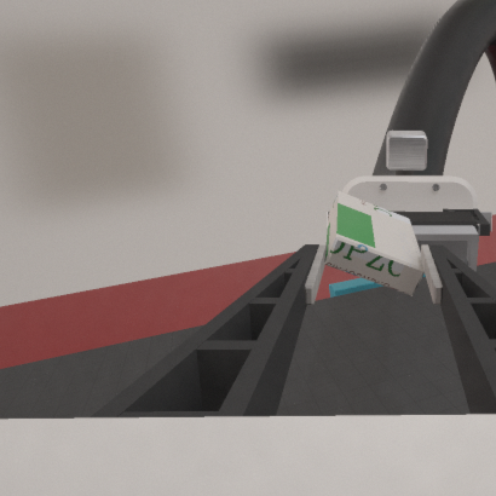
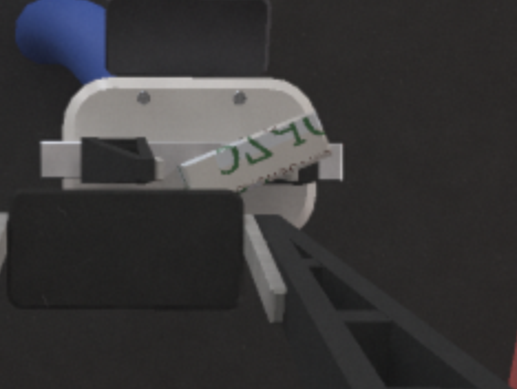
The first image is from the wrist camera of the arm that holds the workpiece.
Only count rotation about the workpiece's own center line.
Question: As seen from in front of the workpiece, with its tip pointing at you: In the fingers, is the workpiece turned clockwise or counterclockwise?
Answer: Counterclockwise
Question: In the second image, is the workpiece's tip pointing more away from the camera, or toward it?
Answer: Toward
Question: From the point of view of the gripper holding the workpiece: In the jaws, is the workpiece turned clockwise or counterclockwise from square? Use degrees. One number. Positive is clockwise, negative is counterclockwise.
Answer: 23
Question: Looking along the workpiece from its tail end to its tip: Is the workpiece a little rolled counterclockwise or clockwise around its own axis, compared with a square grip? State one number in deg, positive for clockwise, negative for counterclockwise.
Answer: 23
